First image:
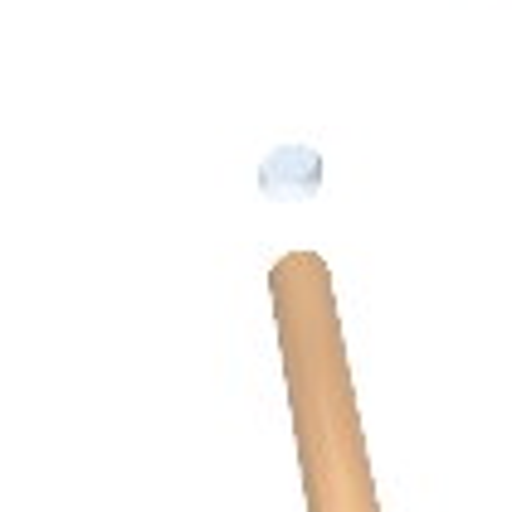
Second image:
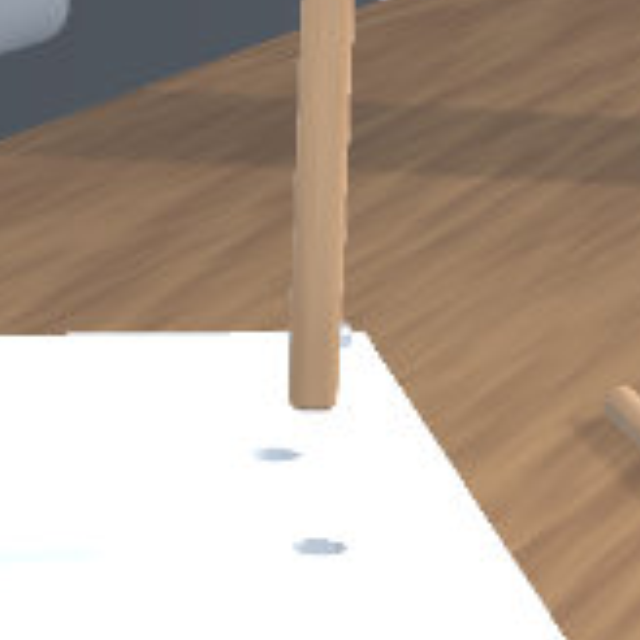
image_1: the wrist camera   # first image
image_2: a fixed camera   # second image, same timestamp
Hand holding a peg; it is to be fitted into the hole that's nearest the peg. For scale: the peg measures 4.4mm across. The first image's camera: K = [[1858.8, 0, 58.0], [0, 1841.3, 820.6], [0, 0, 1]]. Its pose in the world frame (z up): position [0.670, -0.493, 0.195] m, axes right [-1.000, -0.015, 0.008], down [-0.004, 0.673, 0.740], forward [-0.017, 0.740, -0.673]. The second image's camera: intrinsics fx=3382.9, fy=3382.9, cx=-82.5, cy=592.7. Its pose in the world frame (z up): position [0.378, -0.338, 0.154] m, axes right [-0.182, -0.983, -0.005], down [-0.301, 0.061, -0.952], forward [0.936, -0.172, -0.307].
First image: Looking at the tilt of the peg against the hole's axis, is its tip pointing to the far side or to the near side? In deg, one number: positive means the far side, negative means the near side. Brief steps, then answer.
If it were straight, the peg would be seen about 32° from end-on
It's seen about 32° from end-on
Its rear end leans 32 - 32 = 0°
So: 0
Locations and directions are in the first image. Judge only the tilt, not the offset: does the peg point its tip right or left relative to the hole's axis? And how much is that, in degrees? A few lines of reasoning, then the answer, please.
Tip at [298, 274]
20 mm back along its center line: [330, 444]
If it were straight, that would be at [328, 445]
The difference has a component of 1.8 px right
At about 16.26 px/mm, that's 1.8 / 16.26 = 0.1 mm
Its rear end leans asin(0.1 / 20) = 0° that way
So: 0°
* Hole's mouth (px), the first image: [290, 174]
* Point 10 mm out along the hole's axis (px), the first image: [303, 245]
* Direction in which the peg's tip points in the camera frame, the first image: [-0.01, -0.74, 0.68]
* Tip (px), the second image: [312, 406]
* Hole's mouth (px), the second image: [318, 547]
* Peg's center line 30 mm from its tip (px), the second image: [325, 61]
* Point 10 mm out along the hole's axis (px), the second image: [321, 437]
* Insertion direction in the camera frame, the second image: [0.01, 0.95, 0.31]
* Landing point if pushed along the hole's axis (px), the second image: [308, 545]
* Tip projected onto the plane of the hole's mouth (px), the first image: [282, 183]
